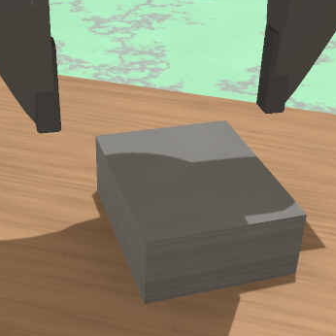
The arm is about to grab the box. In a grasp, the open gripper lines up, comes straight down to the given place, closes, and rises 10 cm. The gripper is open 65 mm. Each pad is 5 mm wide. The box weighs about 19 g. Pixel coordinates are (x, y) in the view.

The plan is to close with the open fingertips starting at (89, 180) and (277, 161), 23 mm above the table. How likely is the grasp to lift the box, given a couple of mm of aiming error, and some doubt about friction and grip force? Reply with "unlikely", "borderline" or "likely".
borderline
